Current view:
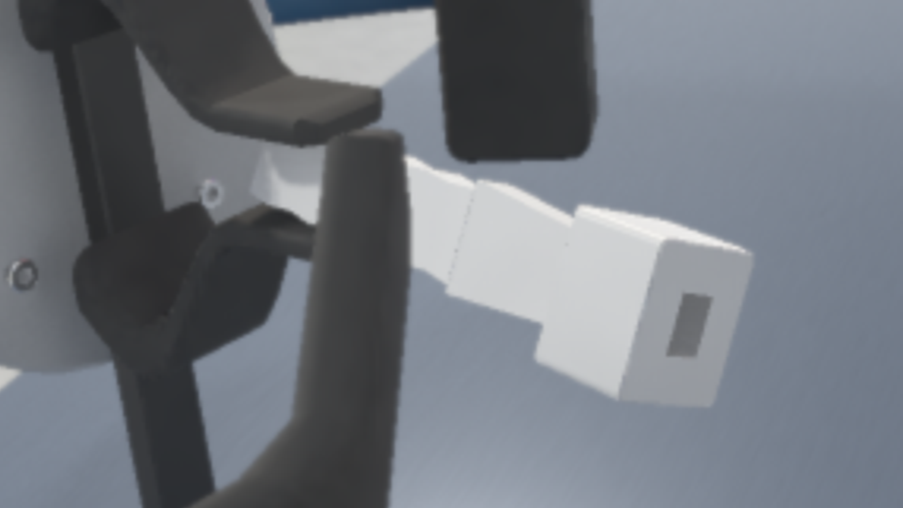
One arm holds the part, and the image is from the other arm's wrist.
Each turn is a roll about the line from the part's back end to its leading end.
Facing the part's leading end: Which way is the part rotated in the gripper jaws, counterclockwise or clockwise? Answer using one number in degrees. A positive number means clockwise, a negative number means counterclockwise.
26.5
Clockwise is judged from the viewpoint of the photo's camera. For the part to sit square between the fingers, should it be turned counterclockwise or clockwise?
Counterclockwise
